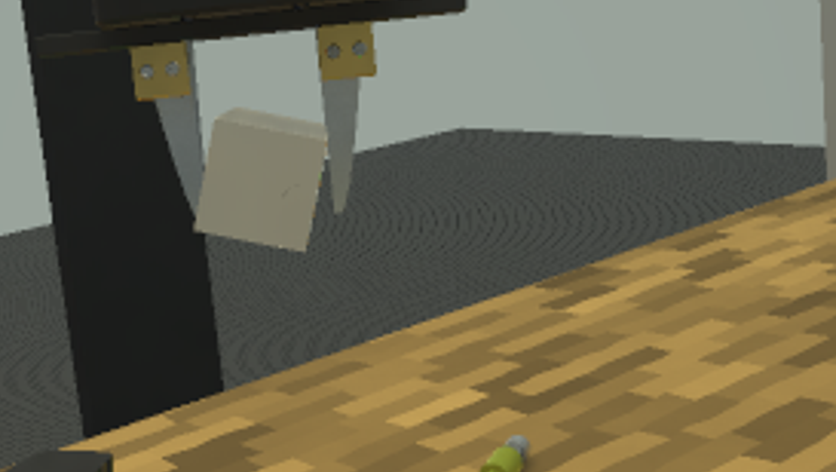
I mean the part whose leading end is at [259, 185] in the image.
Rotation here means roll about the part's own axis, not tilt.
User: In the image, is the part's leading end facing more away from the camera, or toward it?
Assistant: Toward
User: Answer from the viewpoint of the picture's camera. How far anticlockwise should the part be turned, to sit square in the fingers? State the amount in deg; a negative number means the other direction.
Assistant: 17
